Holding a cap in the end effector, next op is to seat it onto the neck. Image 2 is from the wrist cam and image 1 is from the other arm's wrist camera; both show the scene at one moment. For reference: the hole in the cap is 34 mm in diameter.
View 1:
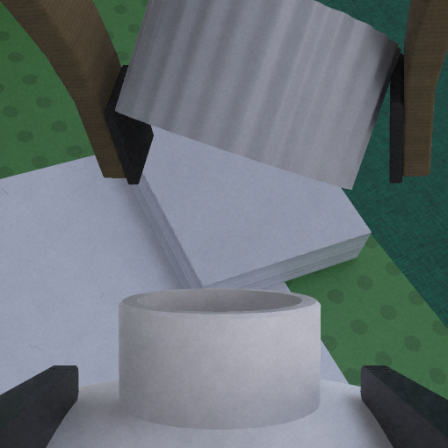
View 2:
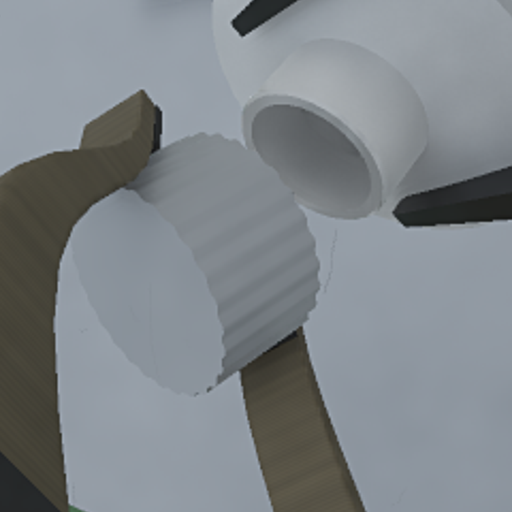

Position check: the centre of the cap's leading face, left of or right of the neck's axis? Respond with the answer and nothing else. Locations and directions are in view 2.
Left

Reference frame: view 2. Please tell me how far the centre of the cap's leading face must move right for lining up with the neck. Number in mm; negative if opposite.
1.5

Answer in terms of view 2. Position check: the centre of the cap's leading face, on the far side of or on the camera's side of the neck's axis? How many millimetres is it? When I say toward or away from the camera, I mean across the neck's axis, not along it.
2.5 mm to the camera's side

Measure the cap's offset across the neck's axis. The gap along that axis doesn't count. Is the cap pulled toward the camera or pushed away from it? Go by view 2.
pulled

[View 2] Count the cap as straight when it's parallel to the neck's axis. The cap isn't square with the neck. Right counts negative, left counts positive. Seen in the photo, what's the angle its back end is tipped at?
15.8°

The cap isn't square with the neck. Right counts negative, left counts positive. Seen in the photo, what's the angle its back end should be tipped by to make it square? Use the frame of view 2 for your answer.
-15.8°

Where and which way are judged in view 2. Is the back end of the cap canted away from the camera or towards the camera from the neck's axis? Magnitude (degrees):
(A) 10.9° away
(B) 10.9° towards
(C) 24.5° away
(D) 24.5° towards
B
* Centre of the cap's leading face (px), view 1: (233, 149)
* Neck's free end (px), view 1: (219, 299)
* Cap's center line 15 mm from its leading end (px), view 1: (264, 56)
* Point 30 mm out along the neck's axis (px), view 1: (219, 110)
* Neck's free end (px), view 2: (309, 159)
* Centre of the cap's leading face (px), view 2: (234, 235)
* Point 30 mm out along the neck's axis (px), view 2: (216, 271)
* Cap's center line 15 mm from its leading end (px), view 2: (170, 273)
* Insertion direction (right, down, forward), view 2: [0.61, -0.67, 0.42]
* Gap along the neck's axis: 23.7 mm
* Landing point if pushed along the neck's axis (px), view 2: (307, 148)
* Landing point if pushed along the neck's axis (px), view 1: (233, 301)
